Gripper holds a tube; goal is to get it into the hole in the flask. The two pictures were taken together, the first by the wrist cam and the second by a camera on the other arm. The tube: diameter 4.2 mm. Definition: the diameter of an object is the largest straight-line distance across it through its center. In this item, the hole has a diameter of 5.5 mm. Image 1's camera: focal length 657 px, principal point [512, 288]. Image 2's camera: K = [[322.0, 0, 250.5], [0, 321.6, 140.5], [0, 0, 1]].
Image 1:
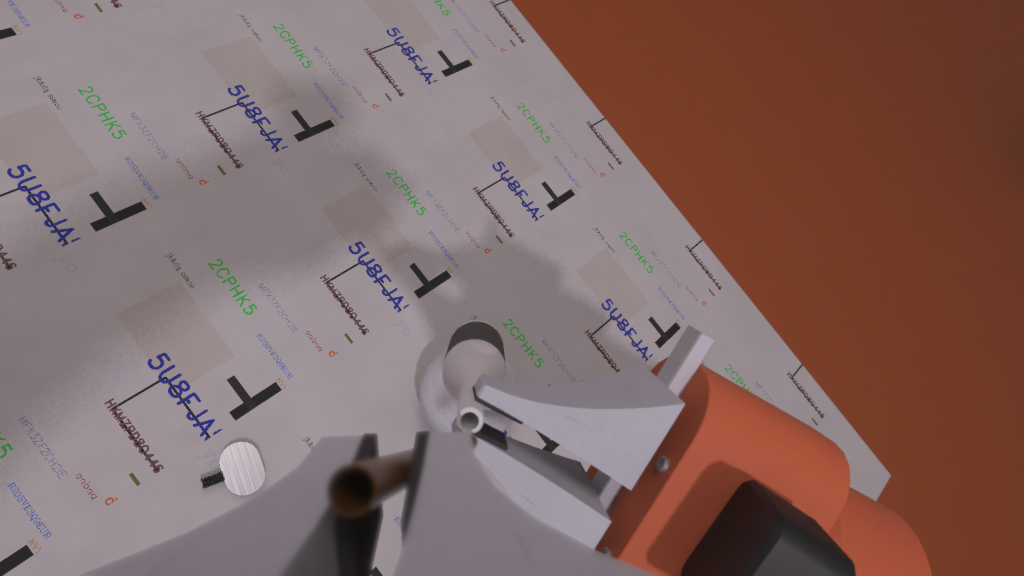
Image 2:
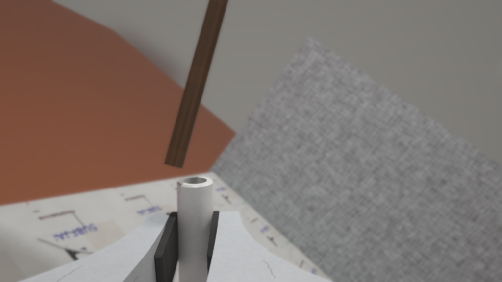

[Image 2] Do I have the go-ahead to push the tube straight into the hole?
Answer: Not yet. Swing the tube's rear end 16 deg left and 9 deg towards the camera, pivoting on its tip. Move the tube 5 mm right and 2 mm away from the camera. Then guide it straight in.
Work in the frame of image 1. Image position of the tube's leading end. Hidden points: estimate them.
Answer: [470, 442]
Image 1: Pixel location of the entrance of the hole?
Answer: [469, 421]
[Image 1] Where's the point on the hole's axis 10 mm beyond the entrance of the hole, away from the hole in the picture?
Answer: [468, 432]
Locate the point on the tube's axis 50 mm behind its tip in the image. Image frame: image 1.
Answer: [454, 449]
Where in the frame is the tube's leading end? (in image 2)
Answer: [173, 165]
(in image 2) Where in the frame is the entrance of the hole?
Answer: [195, 180]
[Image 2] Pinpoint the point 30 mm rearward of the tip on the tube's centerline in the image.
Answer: [208, 36]
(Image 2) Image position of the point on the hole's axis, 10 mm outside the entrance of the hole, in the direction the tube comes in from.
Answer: [194, 137]
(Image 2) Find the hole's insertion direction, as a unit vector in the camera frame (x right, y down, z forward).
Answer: [-0.01, 0.99, 0.15]
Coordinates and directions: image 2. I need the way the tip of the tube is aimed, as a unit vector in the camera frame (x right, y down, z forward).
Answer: [-0.25, 0.97, -0.06]
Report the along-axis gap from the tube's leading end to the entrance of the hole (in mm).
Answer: 4 mm
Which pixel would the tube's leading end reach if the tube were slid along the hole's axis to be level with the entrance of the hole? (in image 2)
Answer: [173, 183]
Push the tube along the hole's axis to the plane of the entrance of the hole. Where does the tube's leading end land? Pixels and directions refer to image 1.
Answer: [470, 437]
